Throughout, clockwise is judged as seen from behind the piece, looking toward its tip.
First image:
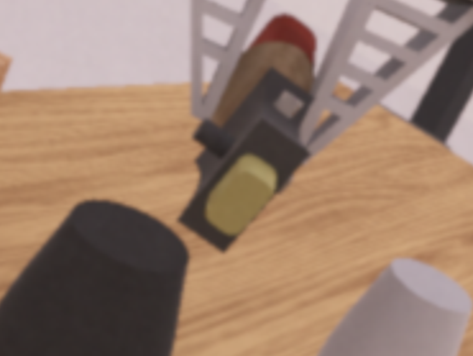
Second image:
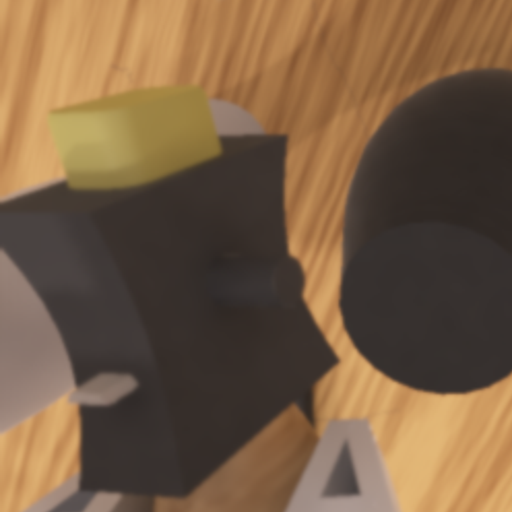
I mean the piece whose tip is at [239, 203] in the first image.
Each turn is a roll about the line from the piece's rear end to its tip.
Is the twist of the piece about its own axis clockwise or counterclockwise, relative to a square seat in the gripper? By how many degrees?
counterclockwise, 13°
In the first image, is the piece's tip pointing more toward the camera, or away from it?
toward
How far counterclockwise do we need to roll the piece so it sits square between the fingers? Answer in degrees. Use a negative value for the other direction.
-13
